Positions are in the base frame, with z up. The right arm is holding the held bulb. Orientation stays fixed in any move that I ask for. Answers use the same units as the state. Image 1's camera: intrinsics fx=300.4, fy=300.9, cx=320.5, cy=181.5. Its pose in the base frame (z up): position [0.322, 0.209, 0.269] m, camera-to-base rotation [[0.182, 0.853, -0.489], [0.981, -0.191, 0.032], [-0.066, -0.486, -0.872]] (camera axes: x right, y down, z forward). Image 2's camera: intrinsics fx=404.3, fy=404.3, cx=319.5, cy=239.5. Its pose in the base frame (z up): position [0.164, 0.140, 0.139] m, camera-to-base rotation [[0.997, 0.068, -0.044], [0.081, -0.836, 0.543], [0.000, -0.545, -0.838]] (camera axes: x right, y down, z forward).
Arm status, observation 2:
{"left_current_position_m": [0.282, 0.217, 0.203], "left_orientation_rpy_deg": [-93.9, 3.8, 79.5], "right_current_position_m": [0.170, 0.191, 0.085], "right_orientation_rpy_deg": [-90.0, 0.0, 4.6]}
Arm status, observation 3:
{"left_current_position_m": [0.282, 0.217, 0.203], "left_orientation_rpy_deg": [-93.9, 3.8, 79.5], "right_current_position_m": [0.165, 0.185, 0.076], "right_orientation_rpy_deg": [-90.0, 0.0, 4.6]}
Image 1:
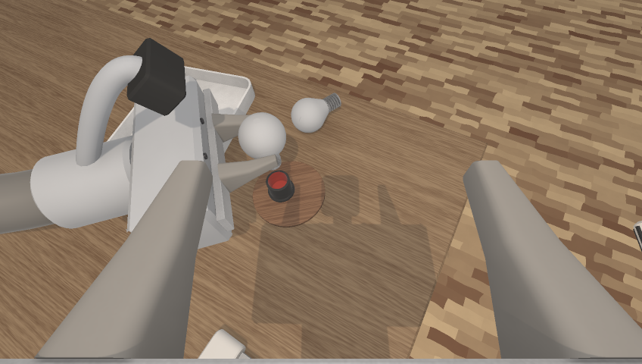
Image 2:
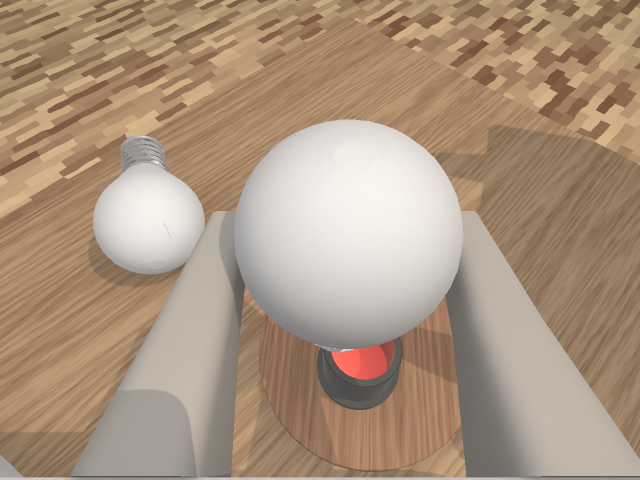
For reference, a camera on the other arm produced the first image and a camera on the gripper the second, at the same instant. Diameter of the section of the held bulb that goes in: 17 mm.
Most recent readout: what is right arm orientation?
[-90.0, 0.0, 4.6]
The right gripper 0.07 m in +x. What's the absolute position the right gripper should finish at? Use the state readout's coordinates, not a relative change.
[0.235, 0.185, 0.076]
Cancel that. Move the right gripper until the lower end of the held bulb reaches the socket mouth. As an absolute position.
[0.173, 0.185, 0.058]
